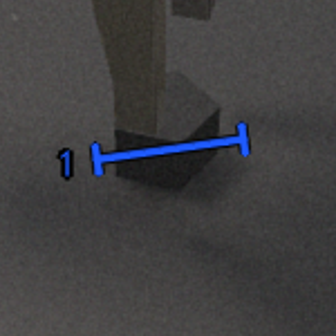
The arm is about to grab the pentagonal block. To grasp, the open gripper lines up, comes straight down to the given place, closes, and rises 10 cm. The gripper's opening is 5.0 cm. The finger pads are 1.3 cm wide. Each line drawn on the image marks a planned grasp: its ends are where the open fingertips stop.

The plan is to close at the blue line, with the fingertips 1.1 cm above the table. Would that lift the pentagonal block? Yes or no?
Yes
